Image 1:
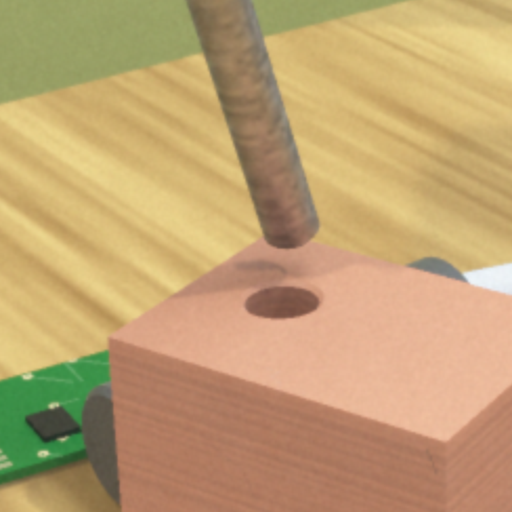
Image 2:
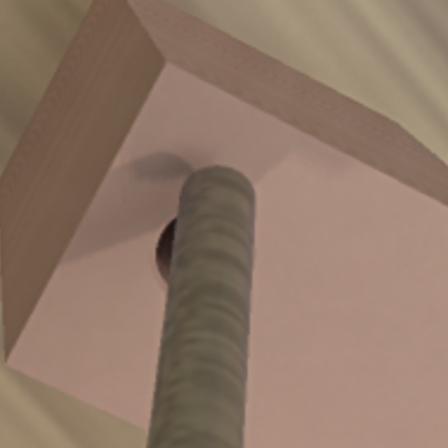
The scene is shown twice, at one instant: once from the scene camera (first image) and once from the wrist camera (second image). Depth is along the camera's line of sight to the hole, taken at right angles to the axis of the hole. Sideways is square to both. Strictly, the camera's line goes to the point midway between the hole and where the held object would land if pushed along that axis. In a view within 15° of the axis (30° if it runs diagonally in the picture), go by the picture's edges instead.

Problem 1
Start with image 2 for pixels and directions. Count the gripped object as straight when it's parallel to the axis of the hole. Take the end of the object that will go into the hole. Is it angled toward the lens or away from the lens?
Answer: Toward the lens
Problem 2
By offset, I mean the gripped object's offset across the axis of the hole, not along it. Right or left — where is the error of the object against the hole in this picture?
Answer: Right
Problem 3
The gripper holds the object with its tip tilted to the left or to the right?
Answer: The tip is tilted to the right.
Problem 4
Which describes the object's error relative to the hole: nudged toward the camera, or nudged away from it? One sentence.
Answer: It's nudged toward the camera.
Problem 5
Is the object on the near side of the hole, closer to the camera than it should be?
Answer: Yes
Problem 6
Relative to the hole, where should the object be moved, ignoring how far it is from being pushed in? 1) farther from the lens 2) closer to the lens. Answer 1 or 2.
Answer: 1
